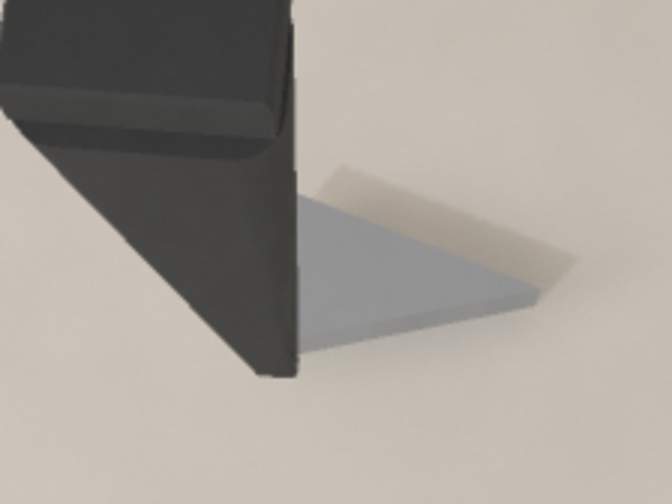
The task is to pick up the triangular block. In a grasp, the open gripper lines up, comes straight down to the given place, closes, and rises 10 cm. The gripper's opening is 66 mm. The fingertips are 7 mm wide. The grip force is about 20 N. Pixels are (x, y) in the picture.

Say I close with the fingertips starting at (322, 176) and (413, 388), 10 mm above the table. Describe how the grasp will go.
It slips out of the fingers as they lift.
